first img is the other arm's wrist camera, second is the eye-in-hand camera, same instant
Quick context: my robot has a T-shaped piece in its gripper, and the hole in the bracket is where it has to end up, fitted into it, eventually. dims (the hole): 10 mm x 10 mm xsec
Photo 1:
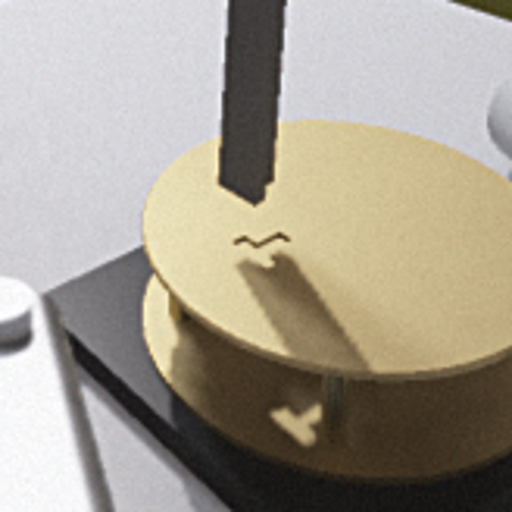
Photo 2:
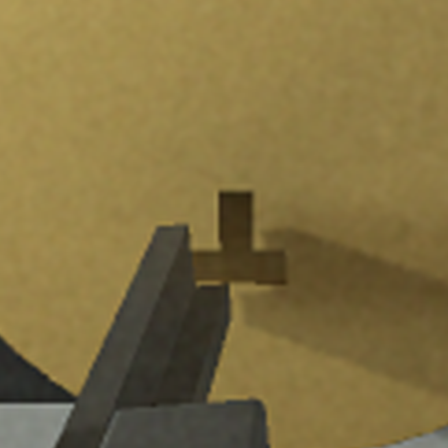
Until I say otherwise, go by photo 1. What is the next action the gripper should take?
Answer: Tilt the T-shaped piece's back end 2.6° left and 2.9° toward the camera, pivoting on its tip. Roll it 5.5° clockwise, as seen from its back end. Move the T-shaped piece 3.2 mm right and 3.6 mm toward the camera. Then guide it straight in.
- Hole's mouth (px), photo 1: [267, 245]
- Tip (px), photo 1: [251, 188]
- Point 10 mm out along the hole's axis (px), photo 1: [268, 202]
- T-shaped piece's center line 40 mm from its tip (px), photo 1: [263, 2]
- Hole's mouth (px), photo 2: [236, 237]
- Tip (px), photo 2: [178, 271]
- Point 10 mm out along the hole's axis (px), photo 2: [227, 272]
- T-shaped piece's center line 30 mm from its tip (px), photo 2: [136, 377]
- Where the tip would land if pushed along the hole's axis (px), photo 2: [189, 235]
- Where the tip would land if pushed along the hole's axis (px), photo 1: [251, 232]
